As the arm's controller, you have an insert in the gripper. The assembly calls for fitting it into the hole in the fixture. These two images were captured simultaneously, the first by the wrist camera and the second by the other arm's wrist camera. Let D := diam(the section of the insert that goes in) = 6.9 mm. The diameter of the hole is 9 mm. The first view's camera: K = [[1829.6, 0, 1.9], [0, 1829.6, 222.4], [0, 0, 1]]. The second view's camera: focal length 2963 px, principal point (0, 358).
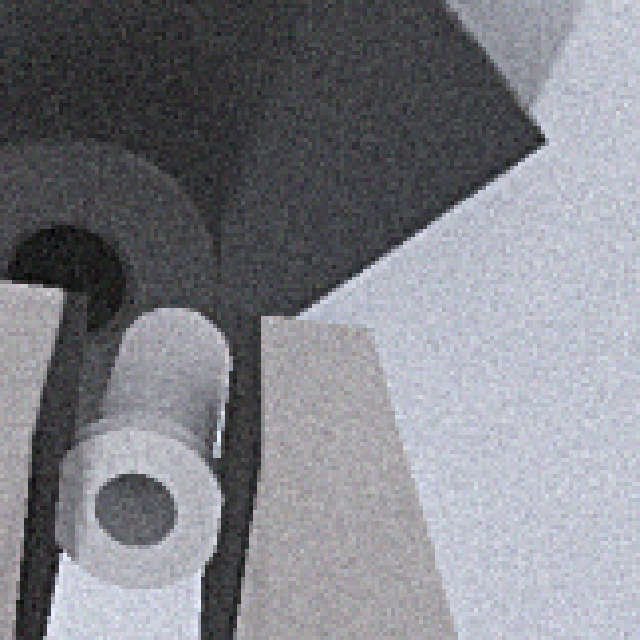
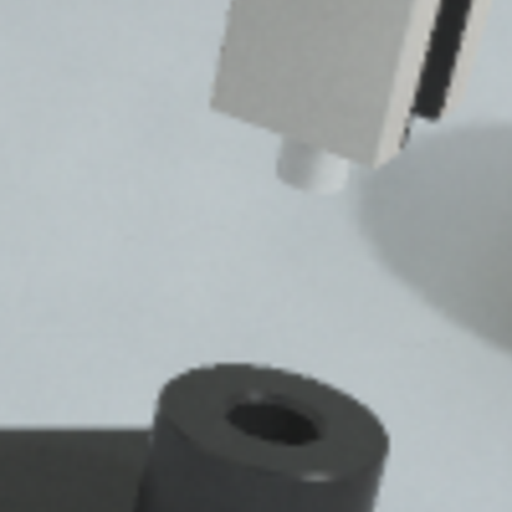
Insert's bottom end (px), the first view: (174, 359)
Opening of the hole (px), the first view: (64, 285)
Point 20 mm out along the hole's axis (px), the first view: (35, 398)
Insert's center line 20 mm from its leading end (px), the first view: (135, 510)
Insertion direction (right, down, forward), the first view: [0.13, -0.33, 0.94]
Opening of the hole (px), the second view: (274, 417)
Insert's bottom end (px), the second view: (310, 177)
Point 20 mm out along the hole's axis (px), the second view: (317, 232)
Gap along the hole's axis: 21.5 mm
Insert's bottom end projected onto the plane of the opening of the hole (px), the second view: (265, 372)
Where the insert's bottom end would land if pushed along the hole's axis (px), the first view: (186, 242)
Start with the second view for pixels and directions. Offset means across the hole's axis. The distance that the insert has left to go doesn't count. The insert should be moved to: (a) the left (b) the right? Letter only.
b
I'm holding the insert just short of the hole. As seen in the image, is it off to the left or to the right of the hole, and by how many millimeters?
To the left, 1.8 mm
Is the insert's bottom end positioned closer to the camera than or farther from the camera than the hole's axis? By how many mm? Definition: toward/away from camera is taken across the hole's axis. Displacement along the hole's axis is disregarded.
Farther, 9.5 mm
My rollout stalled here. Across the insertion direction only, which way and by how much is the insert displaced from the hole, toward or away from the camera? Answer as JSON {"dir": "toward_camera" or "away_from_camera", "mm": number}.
{"dir": "away_from_camera", "mm": 9.5}
